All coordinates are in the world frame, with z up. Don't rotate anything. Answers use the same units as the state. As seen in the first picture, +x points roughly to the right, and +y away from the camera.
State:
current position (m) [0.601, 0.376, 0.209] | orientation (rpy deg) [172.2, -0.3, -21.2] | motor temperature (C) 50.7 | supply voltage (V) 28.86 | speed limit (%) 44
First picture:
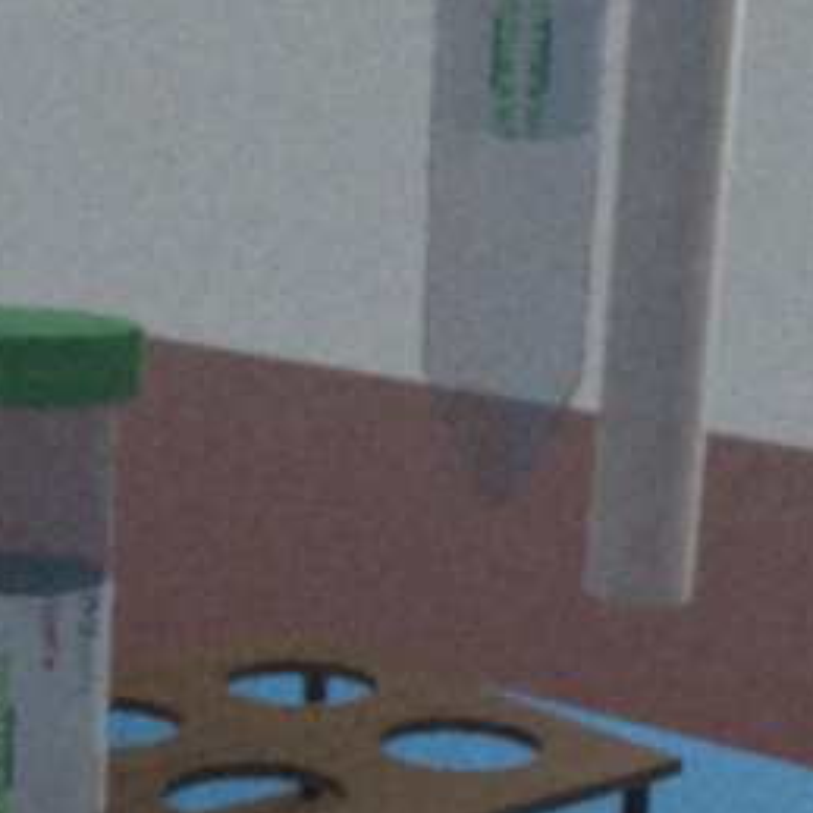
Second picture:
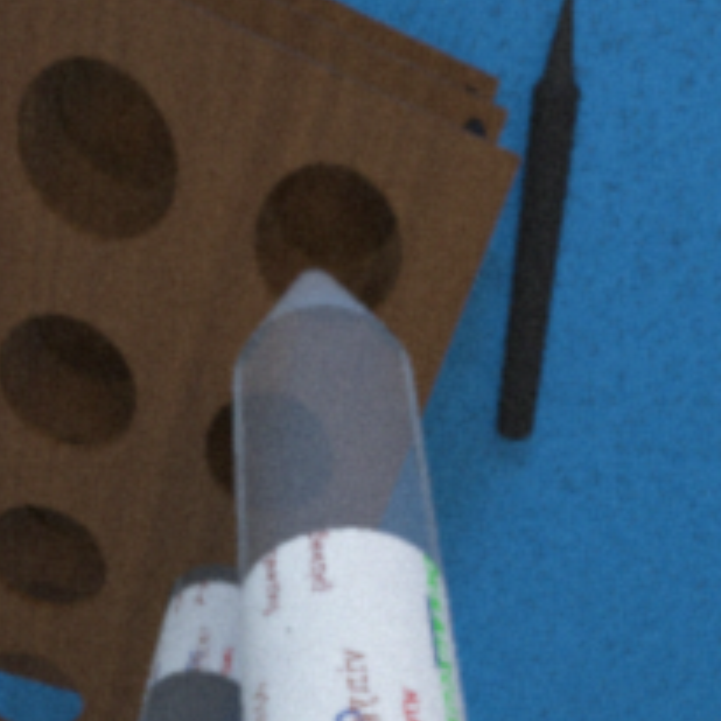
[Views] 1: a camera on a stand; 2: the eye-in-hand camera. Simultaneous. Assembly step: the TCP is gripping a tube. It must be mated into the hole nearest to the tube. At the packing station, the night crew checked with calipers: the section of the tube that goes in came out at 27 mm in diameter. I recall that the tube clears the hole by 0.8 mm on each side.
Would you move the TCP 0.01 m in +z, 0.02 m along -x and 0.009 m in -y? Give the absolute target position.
[0.581, 0.367, 0.219]
